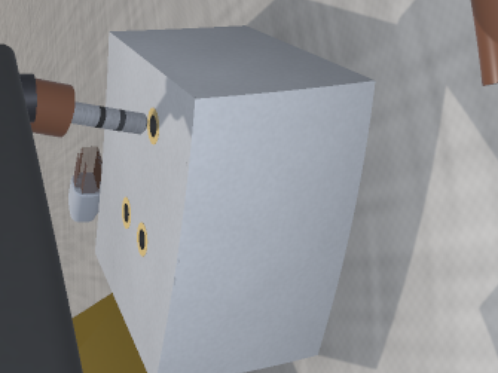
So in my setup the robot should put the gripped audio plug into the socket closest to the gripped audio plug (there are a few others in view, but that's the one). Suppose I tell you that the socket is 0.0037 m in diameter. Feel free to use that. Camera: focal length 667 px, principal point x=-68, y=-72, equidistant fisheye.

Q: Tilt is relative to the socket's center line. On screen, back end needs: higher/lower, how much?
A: Lower, 11°

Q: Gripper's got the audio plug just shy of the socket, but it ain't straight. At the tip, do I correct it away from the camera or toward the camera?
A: Toward

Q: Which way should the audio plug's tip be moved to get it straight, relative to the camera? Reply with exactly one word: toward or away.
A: toward

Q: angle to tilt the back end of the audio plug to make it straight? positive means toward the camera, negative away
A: -9°
